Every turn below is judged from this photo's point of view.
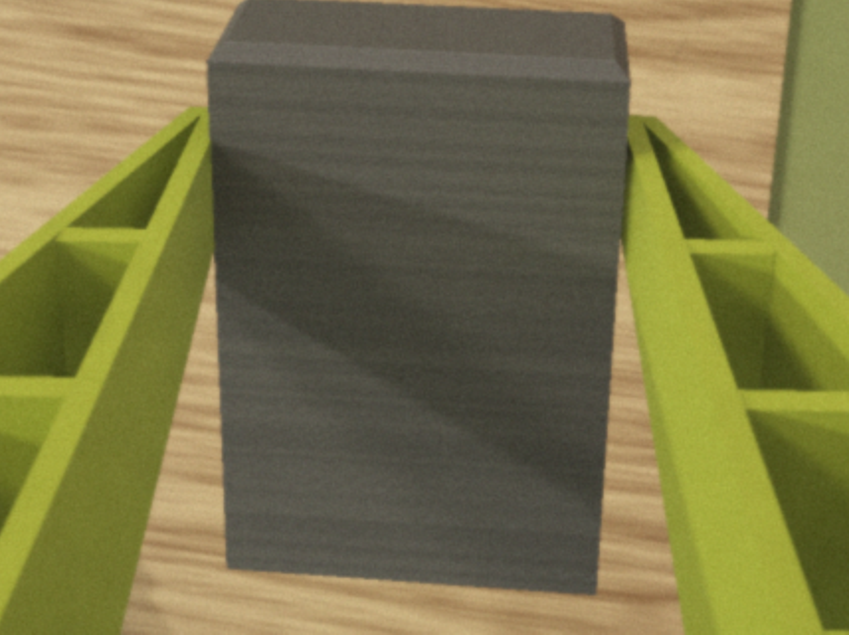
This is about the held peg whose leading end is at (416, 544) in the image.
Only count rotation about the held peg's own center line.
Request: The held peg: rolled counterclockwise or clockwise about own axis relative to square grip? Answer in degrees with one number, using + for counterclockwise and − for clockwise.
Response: -4
